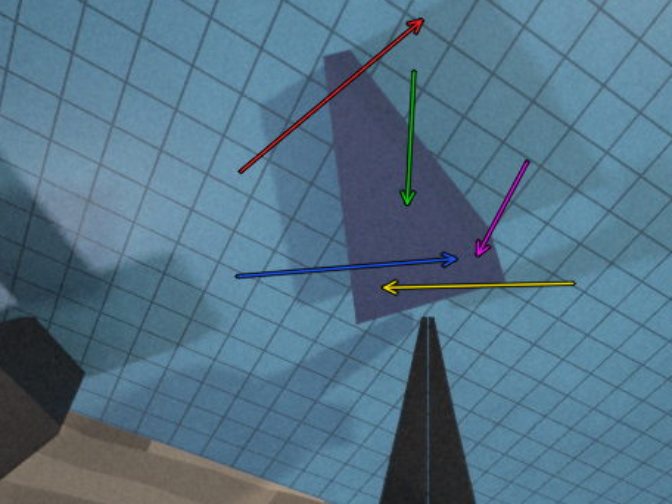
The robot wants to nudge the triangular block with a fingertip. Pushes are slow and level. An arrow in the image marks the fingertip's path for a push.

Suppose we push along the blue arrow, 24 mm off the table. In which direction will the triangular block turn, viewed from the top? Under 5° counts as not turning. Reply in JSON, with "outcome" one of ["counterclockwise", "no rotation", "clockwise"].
{"outcome": "counterclockwise"}
